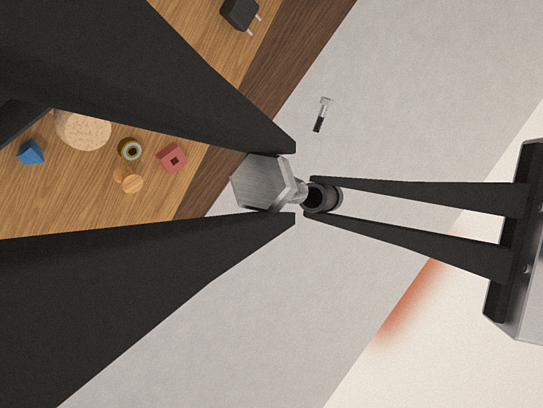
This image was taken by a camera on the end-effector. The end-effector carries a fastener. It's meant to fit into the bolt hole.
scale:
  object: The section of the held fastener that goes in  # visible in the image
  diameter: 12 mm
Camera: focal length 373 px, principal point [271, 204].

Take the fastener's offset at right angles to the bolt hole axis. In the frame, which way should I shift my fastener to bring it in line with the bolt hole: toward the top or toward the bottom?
bottom
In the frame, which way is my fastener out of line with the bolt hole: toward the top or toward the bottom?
top
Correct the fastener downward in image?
Yes
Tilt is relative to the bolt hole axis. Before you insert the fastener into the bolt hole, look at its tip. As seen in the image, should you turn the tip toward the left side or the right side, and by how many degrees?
The right side, 4 degrees
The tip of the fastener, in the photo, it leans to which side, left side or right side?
left
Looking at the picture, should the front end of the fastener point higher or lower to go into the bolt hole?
higher
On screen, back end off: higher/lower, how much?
Higher, 3°
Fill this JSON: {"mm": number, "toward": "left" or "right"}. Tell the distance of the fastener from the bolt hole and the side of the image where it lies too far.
{"mm": 2.7, "toward": "right"}
